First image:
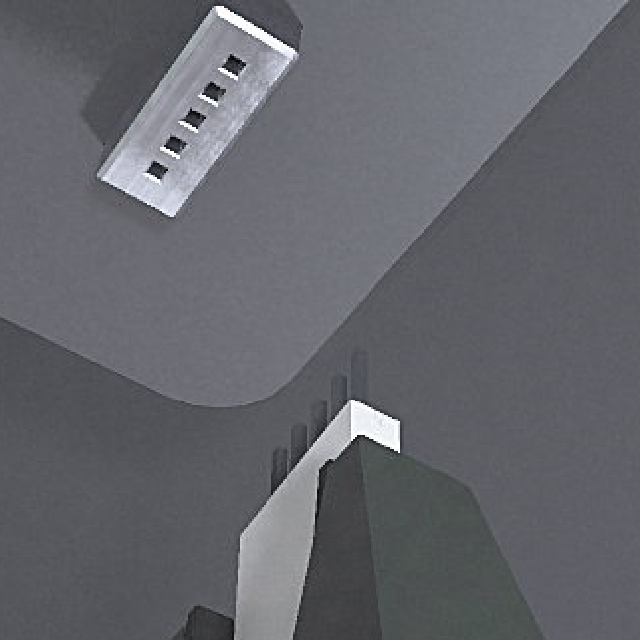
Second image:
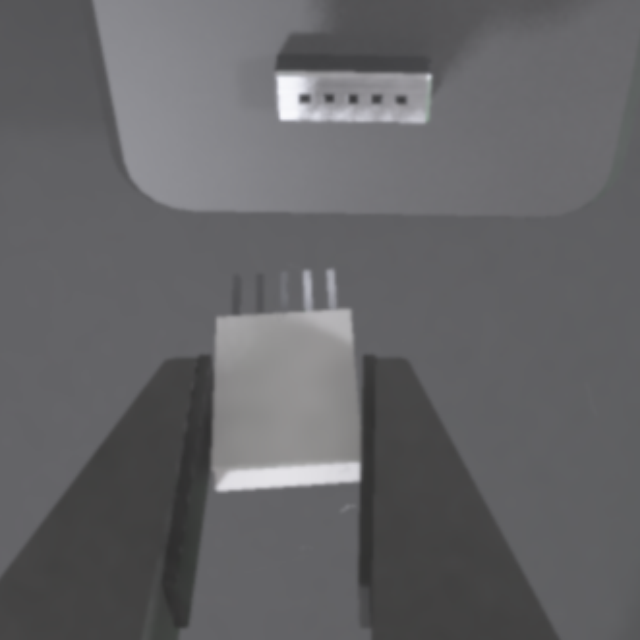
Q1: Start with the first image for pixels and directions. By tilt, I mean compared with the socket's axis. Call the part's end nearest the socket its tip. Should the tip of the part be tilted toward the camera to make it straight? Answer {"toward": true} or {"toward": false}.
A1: {"toward": true}
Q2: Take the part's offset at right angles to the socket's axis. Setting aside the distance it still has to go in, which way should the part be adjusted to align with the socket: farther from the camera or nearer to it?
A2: Nearer
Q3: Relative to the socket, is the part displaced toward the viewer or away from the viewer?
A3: Away from the viewer
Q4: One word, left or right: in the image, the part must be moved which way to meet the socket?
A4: left
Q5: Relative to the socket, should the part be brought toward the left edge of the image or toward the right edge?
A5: It should be brought toward the left edge.
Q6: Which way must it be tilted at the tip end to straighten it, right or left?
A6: right
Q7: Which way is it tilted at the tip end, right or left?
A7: left
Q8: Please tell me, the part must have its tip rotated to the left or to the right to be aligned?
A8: To the right.
